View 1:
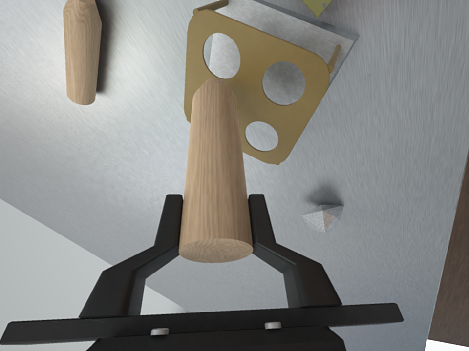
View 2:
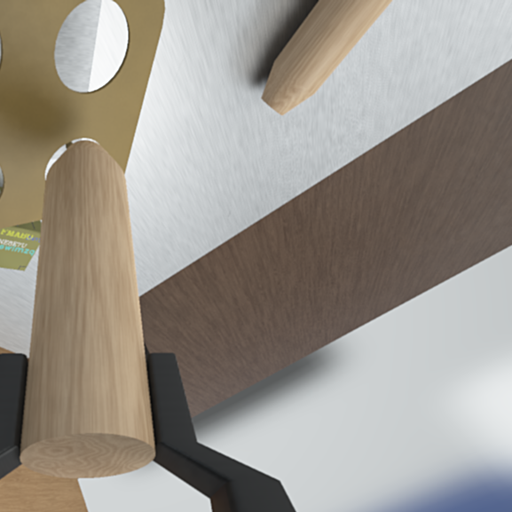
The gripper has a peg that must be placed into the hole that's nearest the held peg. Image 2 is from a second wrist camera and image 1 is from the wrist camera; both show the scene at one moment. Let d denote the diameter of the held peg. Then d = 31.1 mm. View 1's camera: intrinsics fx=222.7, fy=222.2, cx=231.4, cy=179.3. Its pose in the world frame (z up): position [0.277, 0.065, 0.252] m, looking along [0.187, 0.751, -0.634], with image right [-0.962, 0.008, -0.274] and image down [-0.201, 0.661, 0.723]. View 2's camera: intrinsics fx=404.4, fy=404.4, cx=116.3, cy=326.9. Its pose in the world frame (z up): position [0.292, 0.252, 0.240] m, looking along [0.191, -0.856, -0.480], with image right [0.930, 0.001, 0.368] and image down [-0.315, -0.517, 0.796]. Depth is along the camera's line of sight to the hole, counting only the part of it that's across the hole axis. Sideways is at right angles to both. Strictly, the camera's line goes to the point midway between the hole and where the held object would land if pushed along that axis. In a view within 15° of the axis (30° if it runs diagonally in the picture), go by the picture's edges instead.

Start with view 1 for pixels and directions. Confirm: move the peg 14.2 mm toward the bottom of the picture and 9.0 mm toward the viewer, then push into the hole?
Not yet. That move goes the wrong way. Tilt the peg's rear end 23° toward the top of the picture and 18° away from the viewer, pivoting on its tip. Shift the peg 14.2 mm toward the top of the picture and 9.0 mm toward the viewer. Then push it straight in.
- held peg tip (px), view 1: (214, 88)
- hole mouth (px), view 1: (221, 57)
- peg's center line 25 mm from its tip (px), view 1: (215, 109)
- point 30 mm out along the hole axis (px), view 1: (200, 72)
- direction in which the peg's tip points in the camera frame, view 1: [-0.05, -0.81, 0.59]
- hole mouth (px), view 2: (75, 170)
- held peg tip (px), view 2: (85, 160)
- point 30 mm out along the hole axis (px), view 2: (108, 211)
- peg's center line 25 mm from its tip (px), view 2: (86, 197)
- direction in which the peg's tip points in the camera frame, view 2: [-0.05, -0.81, 0.59]
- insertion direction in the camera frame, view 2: [-0.51, -0.76, 0.41]
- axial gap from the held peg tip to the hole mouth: 15.1 mm
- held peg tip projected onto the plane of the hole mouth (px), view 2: (69, 139)
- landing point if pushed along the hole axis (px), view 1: (223, 81)
